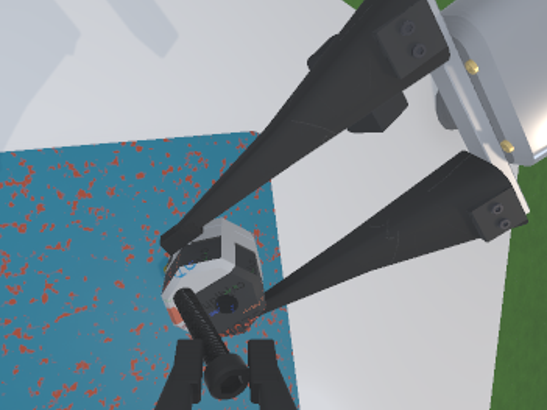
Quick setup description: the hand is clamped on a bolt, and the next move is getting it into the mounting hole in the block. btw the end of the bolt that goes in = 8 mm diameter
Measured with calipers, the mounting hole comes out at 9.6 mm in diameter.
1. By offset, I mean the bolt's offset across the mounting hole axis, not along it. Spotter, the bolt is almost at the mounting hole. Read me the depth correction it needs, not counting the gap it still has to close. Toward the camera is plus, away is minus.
-12.9 mm

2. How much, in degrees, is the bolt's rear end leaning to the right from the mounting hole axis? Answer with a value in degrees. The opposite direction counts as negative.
22.3

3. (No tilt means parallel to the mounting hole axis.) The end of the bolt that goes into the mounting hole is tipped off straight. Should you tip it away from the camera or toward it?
toward

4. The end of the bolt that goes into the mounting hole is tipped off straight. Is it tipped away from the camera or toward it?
away

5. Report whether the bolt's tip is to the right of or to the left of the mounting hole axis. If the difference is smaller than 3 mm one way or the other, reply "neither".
left

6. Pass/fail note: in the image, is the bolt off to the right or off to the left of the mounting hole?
Off to the left

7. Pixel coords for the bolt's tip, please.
(183, 296)

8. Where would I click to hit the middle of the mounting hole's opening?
(226, 304)

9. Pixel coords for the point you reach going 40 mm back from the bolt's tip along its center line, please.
(227, 377)

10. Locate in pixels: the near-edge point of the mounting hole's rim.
(227, 294)

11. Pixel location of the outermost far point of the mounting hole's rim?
(225, 313)

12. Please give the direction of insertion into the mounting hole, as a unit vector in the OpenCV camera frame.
[0.01, -0.50, 0.86]

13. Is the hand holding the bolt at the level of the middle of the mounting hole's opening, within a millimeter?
no

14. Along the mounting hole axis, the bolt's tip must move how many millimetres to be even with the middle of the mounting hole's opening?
12.3 mm

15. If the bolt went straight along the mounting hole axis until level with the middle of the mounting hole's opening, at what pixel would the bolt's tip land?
(186, 275)

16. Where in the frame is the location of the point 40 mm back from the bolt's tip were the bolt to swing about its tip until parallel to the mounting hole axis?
(171, 390)

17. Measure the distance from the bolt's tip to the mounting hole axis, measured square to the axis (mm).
20.6 mm
